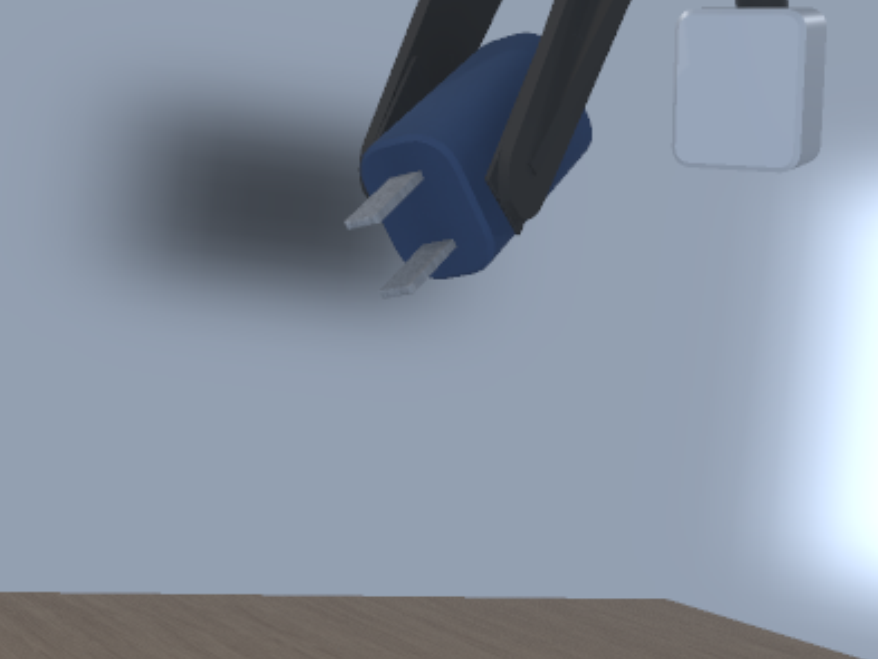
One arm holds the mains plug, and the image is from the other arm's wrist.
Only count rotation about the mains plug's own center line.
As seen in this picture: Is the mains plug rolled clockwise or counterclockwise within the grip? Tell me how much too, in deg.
15 degrees counterclockwise
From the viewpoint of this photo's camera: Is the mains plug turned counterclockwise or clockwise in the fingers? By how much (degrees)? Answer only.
15 degrees counterclockwise
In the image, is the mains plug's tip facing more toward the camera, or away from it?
toward
